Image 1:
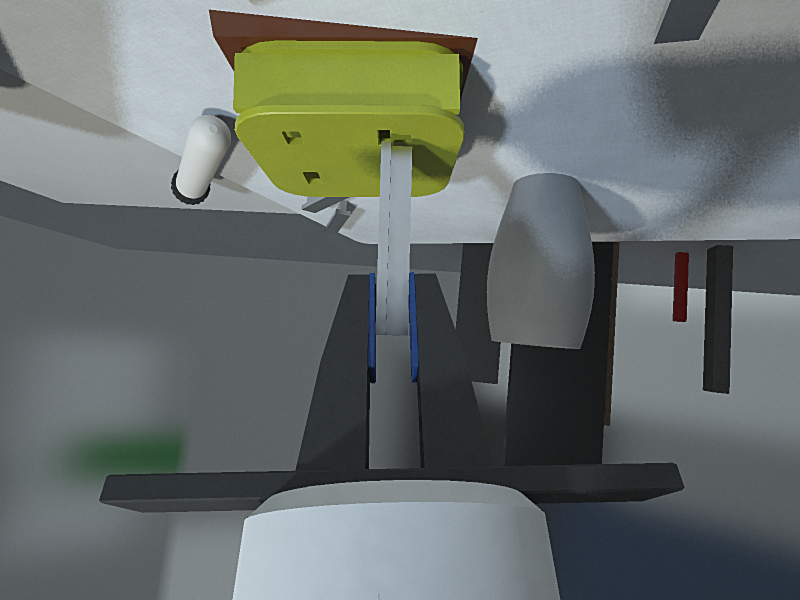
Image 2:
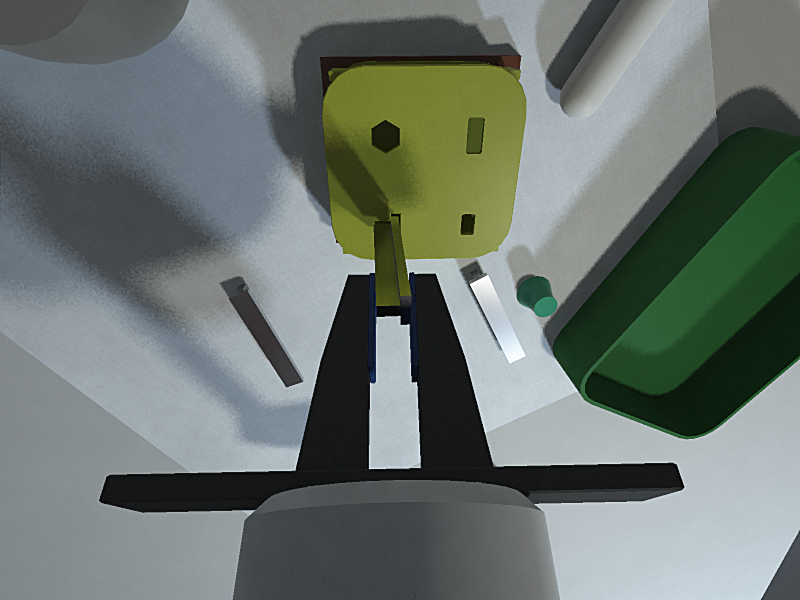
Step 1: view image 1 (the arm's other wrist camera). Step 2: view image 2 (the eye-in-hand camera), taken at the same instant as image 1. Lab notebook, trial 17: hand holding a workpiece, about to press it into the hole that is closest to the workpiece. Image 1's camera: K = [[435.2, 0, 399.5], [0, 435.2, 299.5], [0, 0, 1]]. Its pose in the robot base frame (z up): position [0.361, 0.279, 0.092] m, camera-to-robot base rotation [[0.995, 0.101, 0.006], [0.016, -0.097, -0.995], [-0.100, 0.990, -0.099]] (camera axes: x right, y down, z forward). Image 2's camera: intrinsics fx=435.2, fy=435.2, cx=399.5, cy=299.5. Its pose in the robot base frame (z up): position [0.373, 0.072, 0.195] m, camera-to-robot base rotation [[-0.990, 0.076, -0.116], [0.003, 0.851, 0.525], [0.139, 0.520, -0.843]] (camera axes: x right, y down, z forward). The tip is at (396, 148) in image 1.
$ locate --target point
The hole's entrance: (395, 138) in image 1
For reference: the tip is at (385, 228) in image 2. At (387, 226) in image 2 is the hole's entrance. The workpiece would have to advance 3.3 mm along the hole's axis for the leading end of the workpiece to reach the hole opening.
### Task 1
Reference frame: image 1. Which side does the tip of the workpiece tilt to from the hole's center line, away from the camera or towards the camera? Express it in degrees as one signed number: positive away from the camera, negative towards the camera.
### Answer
0.1

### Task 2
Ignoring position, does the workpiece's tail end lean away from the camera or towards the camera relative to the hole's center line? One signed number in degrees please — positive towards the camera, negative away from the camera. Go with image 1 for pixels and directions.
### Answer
0.1

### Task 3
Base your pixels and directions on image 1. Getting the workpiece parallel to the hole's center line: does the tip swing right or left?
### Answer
left

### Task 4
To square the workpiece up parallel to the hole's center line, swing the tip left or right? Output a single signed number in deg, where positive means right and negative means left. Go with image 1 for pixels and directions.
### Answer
-1.8
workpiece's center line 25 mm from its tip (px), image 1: (394, 222)
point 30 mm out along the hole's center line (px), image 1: (395, 227)
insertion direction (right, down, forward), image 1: [0.00, -1.00, 0.10]
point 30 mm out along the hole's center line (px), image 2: (388, 258)
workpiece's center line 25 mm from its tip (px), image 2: (388, 255)
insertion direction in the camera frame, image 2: [-0.03, -0.52, 0.85]
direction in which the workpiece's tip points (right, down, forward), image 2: [-0.06, -0.53, 0.85]
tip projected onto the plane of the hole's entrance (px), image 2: (385, 225)
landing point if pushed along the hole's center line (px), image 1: (396, 139)

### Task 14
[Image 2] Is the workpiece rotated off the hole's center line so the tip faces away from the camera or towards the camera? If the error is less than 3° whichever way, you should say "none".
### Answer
none

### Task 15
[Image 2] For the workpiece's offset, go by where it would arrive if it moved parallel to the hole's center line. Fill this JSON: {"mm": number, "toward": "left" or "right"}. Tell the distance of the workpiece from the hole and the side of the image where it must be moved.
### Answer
{"mm": 0.6, "toward": "right"}

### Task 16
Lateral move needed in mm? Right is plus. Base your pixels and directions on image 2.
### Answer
0.6 mm
